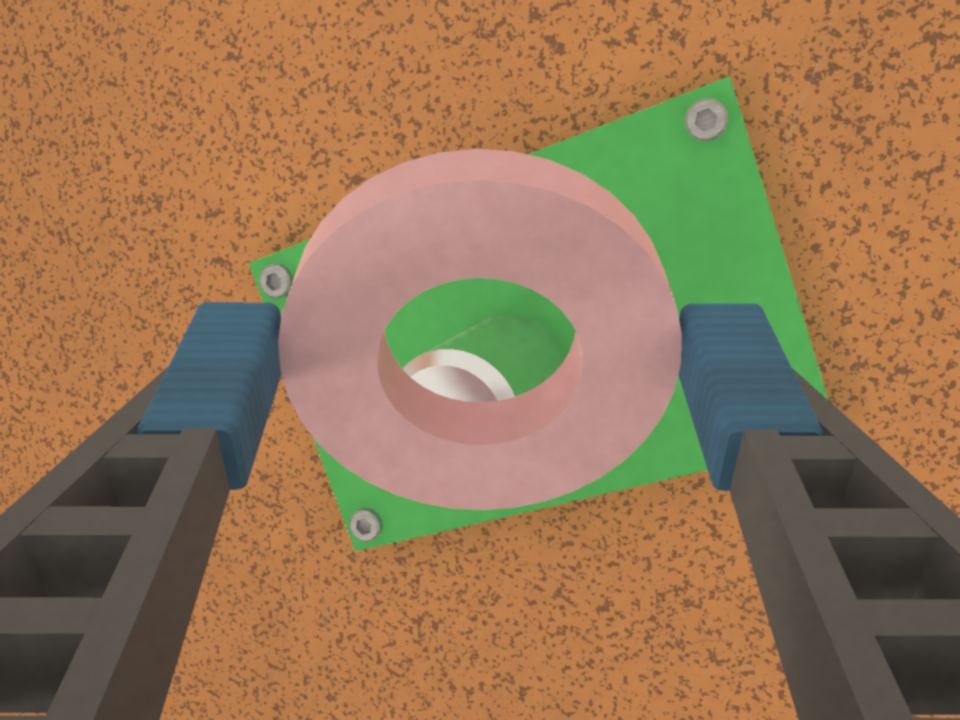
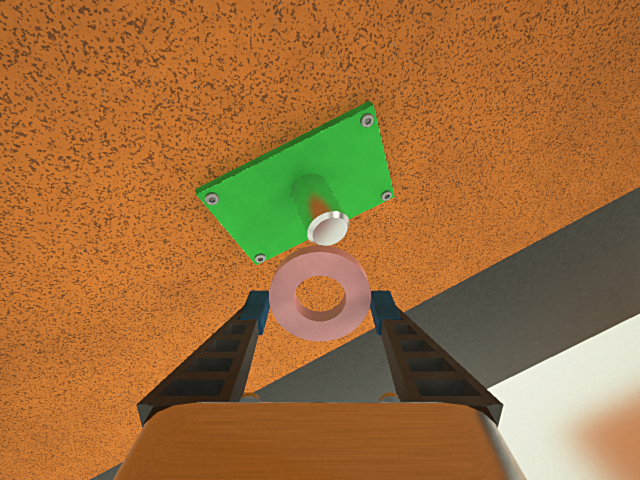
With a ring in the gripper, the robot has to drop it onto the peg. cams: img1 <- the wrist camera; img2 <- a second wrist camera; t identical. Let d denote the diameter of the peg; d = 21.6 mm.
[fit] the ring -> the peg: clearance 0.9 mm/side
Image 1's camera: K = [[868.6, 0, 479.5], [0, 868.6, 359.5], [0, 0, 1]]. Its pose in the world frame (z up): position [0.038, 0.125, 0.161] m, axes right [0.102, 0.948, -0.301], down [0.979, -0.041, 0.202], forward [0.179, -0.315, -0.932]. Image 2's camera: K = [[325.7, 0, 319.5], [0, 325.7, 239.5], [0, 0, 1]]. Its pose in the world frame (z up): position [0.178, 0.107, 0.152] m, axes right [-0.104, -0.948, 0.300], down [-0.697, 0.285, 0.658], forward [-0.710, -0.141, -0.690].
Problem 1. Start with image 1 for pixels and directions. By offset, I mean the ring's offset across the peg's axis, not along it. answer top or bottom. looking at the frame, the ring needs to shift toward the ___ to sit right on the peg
bottom
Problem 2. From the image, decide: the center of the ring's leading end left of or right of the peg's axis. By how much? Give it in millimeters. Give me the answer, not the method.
Right, 10.8 mm
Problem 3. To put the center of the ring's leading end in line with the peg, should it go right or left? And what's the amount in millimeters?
Left, 10.8 mm
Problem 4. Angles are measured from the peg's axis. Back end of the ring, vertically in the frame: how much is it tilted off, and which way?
23°, down
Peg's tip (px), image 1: [447, 422]
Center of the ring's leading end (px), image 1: [480, 326]
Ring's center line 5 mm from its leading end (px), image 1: [480, 350]
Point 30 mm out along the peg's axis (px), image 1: [361, 492]
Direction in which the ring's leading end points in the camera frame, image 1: [0.00, -0.58, 0.81]
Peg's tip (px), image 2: [330, 232]
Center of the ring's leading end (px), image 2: [319, 289]
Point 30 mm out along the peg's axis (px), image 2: [353, 278]
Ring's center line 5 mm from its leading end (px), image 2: [319, 295]
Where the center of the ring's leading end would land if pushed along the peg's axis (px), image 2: [309, 262]
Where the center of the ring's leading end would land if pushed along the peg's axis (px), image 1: [518, 305]
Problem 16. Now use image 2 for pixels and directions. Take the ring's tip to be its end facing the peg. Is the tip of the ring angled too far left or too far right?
Too far right
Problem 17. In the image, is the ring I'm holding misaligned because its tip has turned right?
Yes
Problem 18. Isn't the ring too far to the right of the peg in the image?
No
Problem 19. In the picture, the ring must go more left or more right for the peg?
More right
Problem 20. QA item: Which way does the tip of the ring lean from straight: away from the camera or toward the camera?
The tip leans 28° away from the camera.
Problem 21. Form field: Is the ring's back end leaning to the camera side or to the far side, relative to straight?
The back end leans 28° to the camera side.
